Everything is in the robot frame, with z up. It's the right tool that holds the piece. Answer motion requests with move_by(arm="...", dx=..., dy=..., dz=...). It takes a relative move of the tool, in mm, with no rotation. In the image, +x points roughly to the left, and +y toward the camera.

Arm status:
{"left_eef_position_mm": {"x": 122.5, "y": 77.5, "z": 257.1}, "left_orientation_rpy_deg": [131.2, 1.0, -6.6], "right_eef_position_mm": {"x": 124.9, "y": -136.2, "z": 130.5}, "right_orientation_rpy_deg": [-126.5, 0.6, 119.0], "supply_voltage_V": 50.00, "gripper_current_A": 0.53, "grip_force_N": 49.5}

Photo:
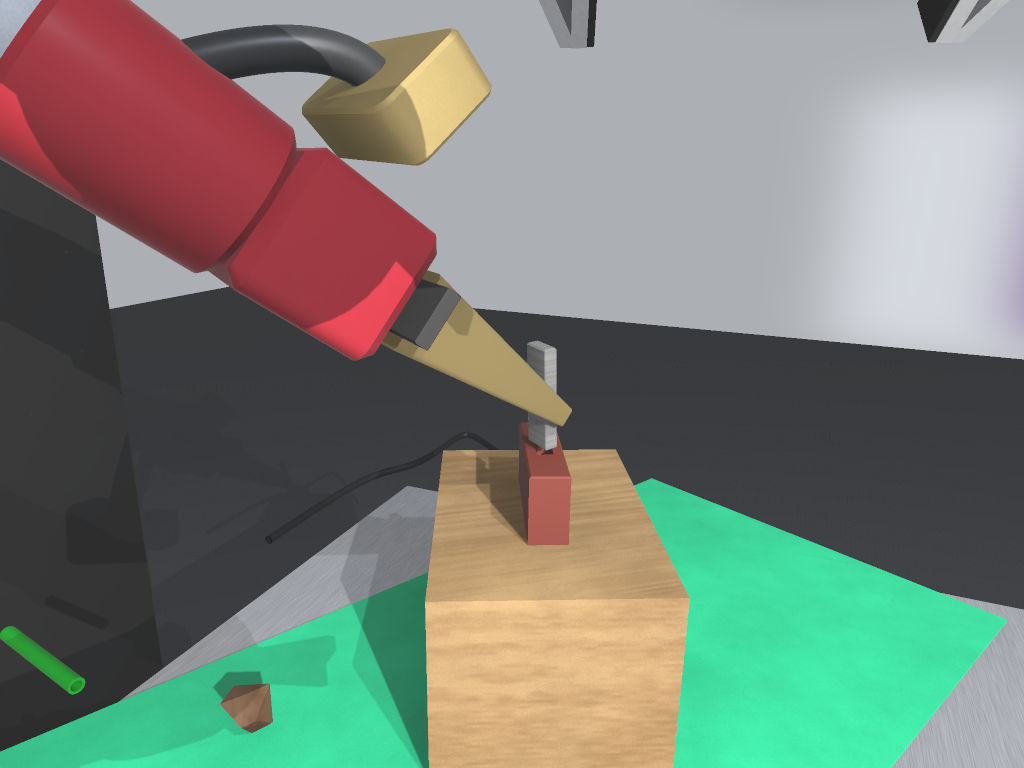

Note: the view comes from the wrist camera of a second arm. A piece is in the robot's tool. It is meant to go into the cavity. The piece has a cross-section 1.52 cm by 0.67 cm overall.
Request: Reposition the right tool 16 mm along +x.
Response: move_by(arm="right", dx=16.0, dy=0.0, dz=0.0)
